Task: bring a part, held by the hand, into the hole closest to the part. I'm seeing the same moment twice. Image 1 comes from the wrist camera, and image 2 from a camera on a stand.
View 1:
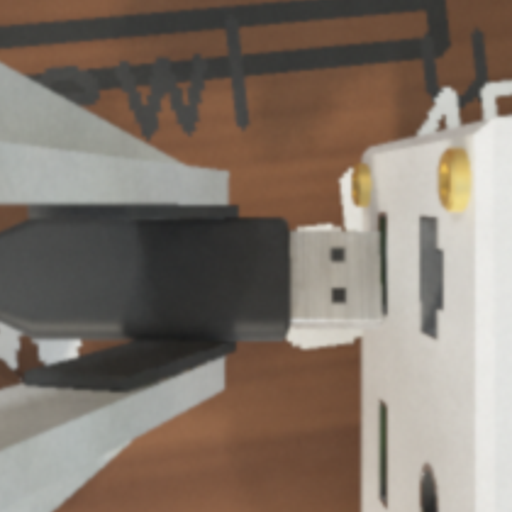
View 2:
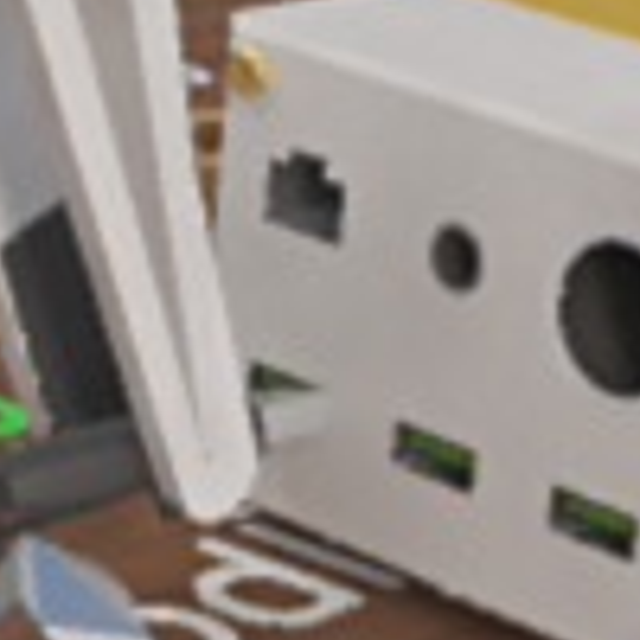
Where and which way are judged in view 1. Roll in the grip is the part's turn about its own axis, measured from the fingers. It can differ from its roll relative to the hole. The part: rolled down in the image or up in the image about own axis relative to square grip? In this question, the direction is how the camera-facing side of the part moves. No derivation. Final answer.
up
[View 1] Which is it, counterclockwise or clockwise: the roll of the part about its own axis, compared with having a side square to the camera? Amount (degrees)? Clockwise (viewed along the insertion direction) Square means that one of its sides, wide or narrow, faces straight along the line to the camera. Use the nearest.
counterclockwise, 14.3 deg
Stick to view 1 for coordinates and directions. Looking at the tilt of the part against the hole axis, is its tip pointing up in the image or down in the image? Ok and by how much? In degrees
down, 1.2 deg
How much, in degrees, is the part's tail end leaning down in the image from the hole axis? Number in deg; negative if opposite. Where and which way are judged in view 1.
-1.2
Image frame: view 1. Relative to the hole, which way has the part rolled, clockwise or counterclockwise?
counterclockwise
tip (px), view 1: (379, 280)
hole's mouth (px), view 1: (383, 263)
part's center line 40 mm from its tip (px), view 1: (63, 276)
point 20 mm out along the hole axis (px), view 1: (227, 264)
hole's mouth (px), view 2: (286, 396)
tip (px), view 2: (296, 409)
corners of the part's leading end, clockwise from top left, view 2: (260, 391), (328, 390), (334, 427), (265, 428)
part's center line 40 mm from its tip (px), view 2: (45, 477)
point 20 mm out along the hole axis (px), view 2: (166, 427)
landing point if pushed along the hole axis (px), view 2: (298, 409)
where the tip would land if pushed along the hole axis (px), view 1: (381, 280)
